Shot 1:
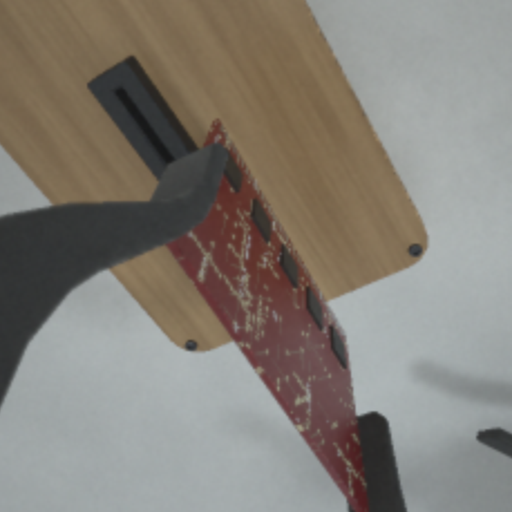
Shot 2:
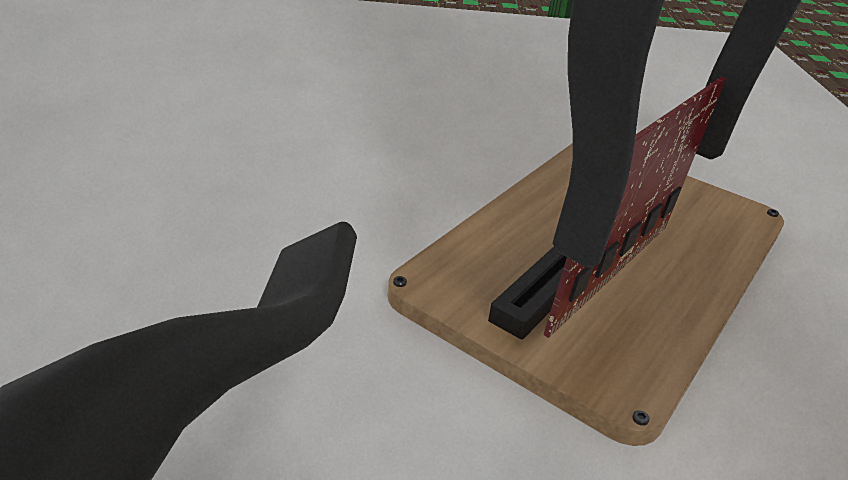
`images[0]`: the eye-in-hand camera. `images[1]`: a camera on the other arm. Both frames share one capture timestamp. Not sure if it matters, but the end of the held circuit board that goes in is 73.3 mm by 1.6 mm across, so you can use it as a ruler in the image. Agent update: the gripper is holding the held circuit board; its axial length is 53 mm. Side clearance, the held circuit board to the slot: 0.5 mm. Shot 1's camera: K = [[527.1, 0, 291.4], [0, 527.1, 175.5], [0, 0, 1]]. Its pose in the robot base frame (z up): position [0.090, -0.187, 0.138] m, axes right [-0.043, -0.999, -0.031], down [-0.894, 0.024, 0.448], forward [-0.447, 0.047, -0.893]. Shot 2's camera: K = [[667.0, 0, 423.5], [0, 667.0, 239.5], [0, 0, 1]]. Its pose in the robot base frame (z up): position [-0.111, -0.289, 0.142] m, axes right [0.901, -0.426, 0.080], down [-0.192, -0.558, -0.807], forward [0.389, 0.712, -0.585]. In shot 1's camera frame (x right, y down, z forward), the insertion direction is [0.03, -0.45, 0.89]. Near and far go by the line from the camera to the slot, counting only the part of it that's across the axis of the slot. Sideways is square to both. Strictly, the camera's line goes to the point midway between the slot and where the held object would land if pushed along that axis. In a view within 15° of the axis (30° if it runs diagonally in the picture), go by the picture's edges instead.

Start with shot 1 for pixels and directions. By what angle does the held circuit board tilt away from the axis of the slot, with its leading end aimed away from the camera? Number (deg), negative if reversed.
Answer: 1
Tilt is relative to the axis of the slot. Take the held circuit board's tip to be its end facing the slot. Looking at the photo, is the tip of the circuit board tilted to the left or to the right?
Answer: To the left.
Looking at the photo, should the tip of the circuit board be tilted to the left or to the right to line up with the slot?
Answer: To the right.
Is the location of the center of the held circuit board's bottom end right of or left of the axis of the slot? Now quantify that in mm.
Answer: Right, 24.2 mm
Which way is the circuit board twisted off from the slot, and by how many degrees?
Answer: Clockwise, 3°
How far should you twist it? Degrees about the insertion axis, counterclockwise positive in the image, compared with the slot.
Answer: +3
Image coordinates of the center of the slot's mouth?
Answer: (200, 204)
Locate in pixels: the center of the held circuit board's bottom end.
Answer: (286, 237)
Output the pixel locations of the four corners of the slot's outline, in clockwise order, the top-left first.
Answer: (114, 94), (122, 89), (272, 295), (264, 299)
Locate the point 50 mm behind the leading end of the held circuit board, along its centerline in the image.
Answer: (283, 390)
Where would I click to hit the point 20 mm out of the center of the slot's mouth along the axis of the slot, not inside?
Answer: (185, 246)
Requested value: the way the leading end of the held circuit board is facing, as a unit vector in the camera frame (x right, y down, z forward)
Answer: [0.00, -0.43, 0.90]
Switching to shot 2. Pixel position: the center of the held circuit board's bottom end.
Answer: (611, 275)
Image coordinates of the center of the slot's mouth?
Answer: (574, 249)
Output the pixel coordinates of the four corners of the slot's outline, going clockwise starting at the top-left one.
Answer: (514, 301), (616, 205), (622, 207), (521, 305)
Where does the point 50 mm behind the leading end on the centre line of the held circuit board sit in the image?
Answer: (666, 123)
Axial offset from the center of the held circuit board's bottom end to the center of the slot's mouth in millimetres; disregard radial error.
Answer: 8.5 mm
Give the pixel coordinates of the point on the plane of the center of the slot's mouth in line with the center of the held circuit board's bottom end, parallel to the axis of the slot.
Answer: (604, 297)
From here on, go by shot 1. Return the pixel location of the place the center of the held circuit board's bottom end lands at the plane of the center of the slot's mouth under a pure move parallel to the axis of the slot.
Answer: (287, 220)
